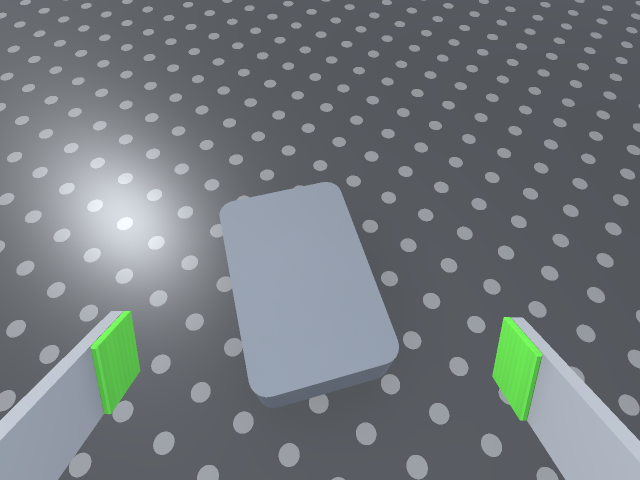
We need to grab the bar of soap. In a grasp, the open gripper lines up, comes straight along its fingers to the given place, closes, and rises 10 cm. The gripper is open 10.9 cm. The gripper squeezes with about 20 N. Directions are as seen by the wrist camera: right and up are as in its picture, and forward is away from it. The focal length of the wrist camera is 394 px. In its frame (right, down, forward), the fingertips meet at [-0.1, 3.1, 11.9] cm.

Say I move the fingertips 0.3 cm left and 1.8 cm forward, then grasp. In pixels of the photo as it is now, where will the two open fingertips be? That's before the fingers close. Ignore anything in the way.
[153, 326] and [465, 331]

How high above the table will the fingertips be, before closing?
2.6 cm

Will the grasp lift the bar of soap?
Yes
